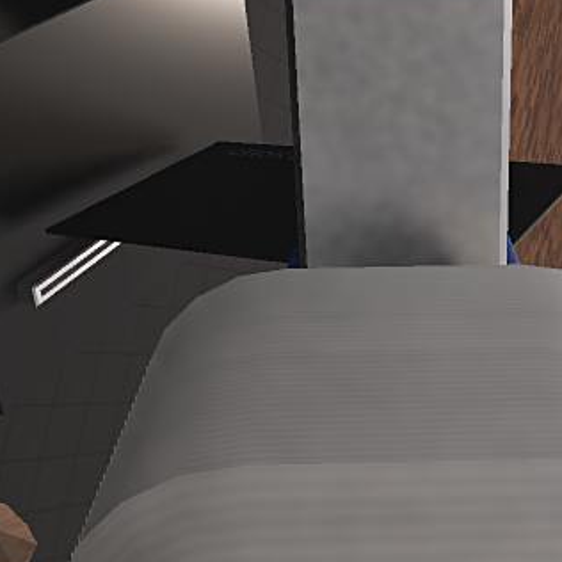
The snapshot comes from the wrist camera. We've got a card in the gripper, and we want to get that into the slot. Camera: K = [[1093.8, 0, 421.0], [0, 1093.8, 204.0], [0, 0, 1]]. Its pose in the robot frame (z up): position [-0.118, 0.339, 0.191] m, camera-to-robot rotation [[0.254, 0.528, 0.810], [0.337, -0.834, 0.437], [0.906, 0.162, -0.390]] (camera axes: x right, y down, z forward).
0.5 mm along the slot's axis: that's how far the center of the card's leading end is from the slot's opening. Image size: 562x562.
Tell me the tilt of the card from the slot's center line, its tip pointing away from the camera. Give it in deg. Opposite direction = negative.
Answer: 3
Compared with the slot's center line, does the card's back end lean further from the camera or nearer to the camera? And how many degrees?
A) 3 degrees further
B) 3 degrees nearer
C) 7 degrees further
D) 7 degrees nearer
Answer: B
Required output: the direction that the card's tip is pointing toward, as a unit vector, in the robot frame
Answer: [0.08, -0.05, -1.00]
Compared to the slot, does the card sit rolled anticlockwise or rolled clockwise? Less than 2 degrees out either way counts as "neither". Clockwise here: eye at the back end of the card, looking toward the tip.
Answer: Clockwise
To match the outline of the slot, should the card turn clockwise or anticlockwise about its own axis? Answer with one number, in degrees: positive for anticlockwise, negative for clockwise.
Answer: 7
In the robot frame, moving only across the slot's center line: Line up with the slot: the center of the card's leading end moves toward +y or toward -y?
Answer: -y
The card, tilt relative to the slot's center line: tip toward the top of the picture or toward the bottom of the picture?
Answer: Down
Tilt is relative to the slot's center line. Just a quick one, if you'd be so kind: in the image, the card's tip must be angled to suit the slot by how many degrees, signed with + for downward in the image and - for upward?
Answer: -4°
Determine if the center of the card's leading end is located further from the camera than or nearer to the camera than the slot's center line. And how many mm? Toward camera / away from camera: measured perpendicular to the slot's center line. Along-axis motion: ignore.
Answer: Nearer, 1.3 mm
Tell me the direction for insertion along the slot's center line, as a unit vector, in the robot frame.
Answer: [0.00, 0.00, -1.00]
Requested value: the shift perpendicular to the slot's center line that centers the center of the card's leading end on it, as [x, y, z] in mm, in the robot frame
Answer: [4.9, -7.3, 0.0]
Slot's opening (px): [133, 224]
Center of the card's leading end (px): [140, 182]
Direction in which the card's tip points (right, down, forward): [-0.90, -0.08, 0.43]
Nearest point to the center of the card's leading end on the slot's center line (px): [135, 225]
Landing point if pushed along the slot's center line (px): [138, 182]
